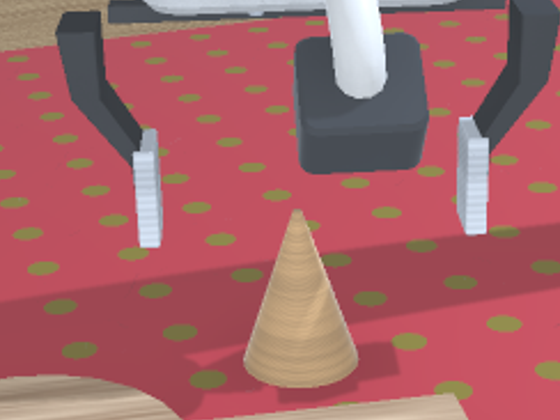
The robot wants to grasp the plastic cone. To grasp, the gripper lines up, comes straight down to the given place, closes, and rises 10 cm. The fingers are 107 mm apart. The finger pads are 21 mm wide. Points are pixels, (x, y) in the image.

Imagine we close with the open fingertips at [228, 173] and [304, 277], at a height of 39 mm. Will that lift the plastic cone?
Yes
